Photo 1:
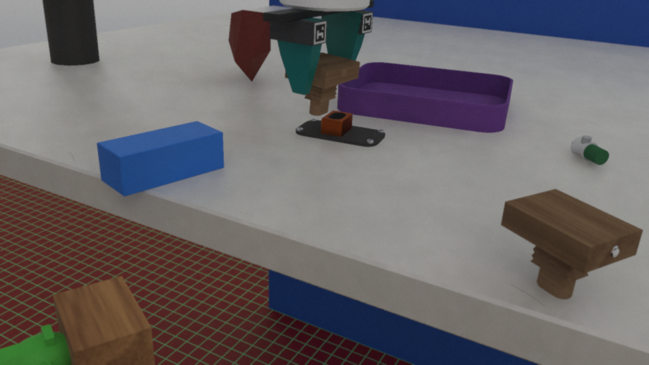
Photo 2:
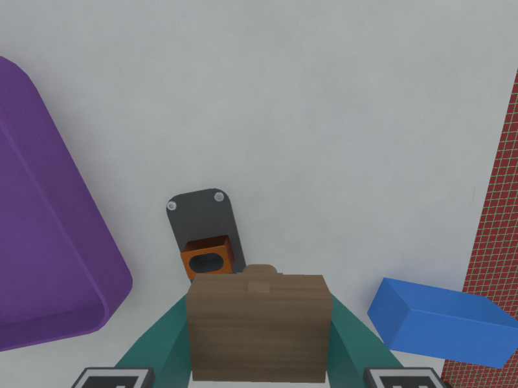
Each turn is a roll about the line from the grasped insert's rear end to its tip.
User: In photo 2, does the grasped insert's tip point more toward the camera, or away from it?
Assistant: Away
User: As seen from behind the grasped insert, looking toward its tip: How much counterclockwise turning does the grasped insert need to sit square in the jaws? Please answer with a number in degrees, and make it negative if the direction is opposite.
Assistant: 0
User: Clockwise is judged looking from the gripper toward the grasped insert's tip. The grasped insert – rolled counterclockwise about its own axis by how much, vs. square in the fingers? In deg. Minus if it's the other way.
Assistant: 0
